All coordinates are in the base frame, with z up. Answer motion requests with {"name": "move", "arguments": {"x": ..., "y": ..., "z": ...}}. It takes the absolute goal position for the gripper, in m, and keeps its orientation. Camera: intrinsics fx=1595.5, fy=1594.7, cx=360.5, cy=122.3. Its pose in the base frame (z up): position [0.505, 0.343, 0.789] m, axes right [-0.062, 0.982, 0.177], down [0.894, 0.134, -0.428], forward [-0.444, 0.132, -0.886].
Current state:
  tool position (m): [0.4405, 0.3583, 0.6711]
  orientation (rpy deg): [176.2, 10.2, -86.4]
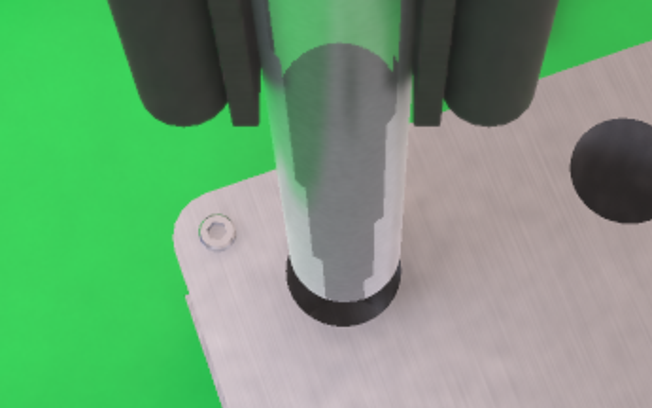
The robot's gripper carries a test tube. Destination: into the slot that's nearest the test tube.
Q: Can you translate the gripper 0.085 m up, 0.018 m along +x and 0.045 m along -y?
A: {"name": "move", "arguments": {"x": 0.4585, "y": 0.3133, "z": 0.7561}}
